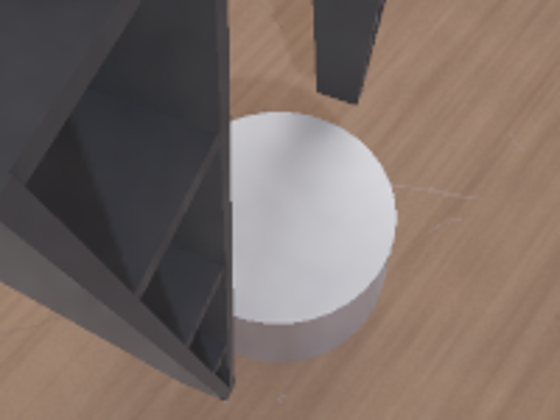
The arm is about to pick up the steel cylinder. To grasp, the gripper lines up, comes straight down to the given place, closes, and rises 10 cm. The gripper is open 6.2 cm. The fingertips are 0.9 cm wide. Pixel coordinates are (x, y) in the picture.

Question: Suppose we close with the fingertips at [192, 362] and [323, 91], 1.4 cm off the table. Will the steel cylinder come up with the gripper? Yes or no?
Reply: Yes
